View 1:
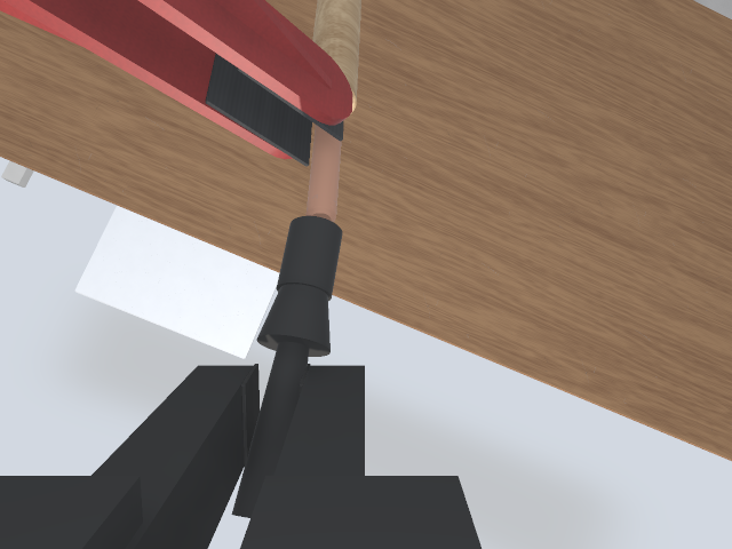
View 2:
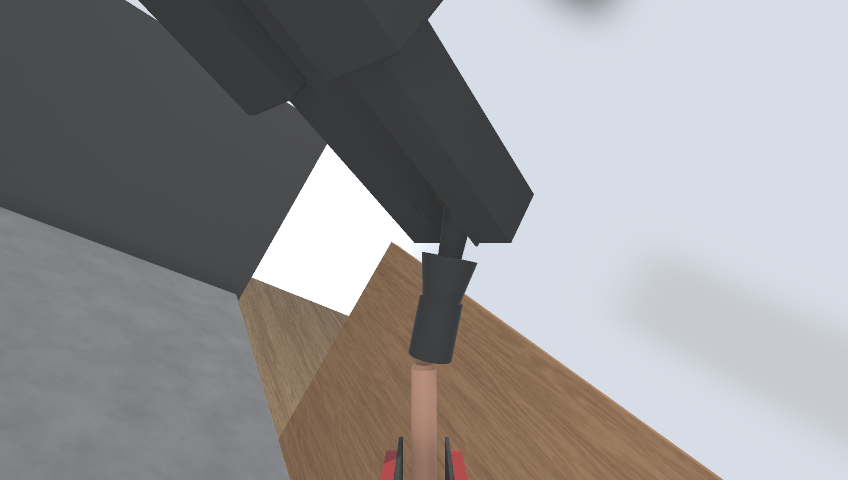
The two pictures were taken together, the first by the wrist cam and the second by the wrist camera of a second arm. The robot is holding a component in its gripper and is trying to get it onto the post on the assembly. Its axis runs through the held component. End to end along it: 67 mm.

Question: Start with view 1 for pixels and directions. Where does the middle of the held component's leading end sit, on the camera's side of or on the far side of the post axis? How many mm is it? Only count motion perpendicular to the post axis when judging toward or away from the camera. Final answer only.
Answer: 1.5 mm to the far side
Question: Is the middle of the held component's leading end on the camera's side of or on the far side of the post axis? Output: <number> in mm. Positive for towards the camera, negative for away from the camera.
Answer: -1.5
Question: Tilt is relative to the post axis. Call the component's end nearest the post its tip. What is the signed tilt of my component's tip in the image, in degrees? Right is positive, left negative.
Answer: 5°
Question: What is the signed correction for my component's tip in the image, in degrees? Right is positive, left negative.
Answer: -5°
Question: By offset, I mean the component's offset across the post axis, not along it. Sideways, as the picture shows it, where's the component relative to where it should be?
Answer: Too far left
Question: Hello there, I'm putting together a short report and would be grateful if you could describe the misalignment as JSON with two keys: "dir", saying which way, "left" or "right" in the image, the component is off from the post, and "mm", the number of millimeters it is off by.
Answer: {"dir": "left", "mm": 0.9}
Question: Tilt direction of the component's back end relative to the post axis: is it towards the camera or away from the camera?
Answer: Away
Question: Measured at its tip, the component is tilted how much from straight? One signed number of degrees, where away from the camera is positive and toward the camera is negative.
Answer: -10°
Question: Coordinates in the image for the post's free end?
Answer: (320, 219)
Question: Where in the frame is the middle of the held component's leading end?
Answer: (316, 228)
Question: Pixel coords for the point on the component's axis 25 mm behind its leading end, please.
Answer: (298, 323)
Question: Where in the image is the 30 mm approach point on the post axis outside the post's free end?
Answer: (311, 327)
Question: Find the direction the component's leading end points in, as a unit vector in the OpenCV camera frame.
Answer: [0.14, -0.91, 0.39]
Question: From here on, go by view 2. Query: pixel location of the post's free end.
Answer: (424, 363)
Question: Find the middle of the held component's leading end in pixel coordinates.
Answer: (429, 357)
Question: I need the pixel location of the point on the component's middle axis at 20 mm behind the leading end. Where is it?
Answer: (442, 291)
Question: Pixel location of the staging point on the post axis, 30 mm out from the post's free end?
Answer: (424, 263)
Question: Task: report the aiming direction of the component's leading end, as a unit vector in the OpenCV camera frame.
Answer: [-0.20, 0.98, -0.01]
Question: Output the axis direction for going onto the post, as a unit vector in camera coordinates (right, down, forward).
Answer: [0.00, 1.00, 0.03]
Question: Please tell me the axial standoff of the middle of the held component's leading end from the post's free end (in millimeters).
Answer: 1.7
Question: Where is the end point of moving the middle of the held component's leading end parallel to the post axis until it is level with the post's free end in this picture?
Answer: (429, 363)
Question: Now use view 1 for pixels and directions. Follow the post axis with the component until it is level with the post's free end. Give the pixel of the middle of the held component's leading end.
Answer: (317, 222)
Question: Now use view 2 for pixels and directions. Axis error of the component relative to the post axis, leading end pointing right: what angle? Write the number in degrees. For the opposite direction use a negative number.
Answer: -11
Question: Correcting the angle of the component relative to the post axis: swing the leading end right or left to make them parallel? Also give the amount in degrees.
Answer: 11° right
